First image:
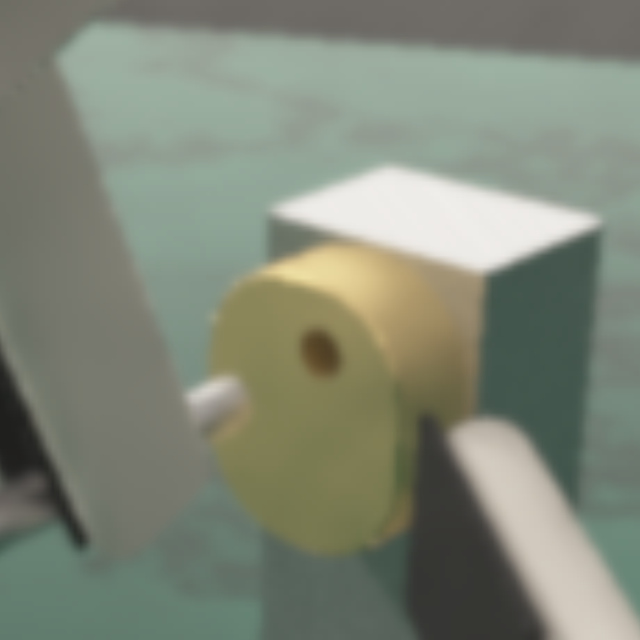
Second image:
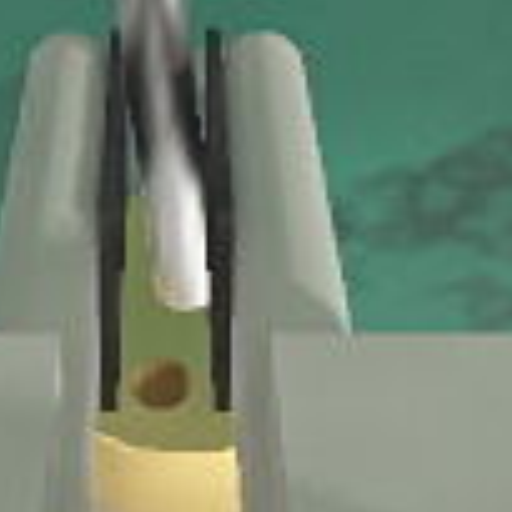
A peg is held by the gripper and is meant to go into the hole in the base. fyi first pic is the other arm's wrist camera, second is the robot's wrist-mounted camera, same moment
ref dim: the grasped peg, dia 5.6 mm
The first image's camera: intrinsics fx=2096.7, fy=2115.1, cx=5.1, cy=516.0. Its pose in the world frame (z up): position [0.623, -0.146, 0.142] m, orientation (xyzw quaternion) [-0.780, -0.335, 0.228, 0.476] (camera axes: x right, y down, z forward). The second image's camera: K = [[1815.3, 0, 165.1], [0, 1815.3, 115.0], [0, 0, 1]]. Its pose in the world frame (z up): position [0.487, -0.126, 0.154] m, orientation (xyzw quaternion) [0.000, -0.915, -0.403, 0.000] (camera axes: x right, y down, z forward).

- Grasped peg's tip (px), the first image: (232, 402)
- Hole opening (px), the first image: (320, 353)
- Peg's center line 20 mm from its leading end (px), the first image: (110, 464)
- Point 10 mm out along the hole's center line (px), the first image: (258, 380)
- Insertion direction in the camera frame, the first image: [0.74, -0.32, 0.59]
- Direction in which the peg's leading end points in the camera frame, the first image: [0.68, -0.34, 0.65]
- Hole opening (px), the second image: (160, 383)
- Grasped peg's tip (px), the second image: (185, 287)
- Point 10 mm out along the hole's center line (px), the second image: (160, 321)
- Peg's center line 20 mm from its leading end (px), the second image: (168, 144)
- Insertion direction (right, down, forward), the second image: [0.00, 0.68, 0.74]
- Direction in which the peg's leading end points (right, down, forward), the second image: [0.08, 0.67, 0.74]
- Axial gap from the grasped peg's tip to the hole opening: 11 mm
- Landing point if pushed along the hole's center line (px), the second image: (184, 359)
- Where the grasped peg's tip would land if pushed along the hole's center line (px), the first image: (303, 371)
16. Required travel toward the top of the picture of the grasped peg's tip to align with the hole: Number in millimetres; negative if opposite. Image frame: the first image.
1
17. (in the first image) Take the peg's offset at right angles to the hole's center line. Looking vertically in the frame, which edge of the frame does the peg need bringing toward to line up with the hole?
The top edge
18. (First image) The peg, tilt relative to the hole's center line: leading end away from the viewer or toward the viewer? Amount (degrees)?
Away, 4°
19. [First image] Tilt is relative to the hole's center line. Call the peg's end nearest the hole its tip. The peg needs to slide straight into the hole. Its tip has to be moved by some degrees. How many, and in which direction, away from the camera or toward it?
4 degrees, toward the camera.
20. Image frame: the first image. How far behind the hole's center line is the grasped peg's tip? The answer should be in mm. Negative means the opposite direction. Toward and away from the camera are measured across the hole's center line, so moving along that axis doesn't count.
3
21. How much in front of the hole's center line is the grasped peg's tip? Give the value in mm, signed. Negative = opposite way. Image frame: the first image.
-3
